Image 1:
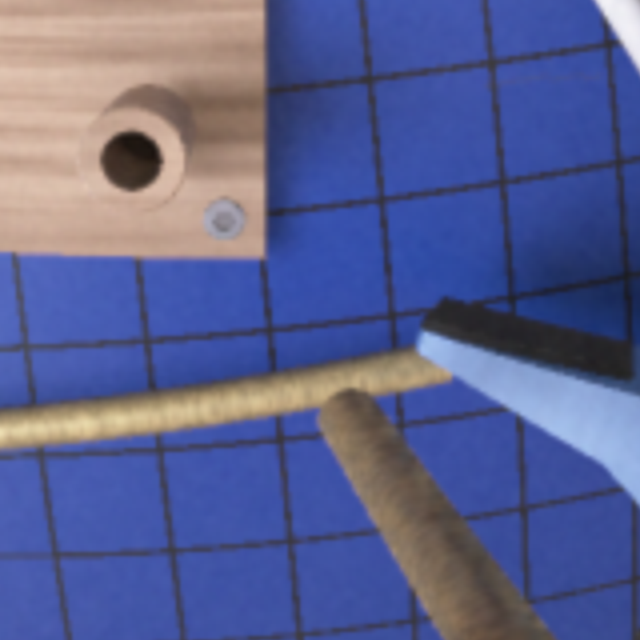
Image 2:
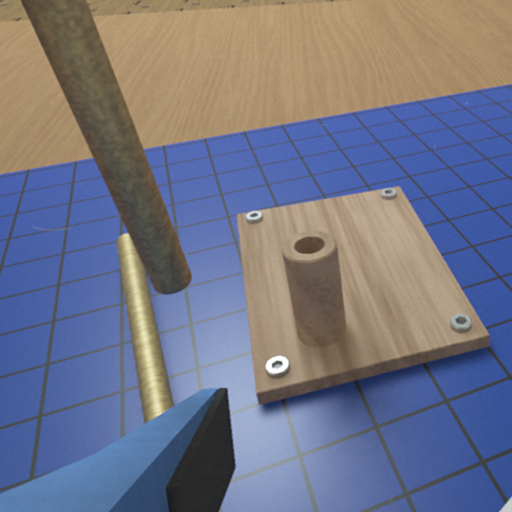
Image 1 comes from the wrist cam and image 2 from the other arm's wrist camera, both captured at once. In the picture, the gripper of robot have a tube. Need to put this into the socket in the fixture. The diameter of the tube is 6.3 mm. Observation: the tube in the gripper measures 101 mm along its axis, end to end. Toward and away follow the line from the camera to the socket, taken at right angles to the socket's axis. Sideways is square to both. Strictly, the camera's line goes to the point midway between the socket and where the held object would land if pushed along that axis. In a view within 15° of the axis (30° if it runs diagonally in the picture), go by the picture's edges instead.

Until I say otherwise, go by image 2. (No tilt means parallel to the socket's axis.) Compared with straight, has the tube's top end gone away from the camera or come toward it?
Toward
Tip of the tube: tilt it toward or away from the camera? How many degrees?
Toward, 8°
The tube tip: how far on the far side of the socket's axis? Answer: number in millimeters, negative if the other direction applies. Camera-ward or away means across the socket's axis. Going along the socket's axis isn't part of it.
-22
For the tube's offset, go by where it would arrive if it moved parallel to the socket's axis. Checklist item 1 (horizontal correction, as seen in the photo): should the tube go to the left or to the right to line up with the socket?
Right
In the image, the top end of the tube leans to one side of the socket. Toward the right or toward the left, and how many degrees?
Toward the left, 2°
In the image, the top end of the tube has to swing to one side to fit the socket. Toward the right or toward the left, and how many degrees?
Toward the right, 2°
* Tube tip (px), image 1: (348, 416)
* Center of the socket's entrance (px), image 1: (131, 161)
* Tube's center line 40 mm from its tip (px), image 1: (478, 610)
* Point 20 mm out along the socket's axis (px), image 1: (112, 194)
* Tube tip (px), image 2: (172, 280)
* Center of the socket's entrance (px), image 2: (309, 245)
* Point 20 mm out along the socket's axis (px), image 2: (297, 166)
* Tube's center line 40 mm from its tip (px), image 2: (78, 58)
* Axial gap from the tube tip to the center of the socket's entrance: 14 mm
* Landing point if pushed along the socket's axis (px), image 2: (192, 340)
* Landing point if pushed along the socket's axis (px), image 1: (338, 372)
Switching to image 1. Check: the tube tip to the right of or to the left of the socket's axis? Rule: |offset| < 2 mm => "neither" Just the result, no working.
Right
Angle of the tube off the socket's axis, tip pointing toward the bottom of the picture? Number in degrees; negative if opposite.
-1
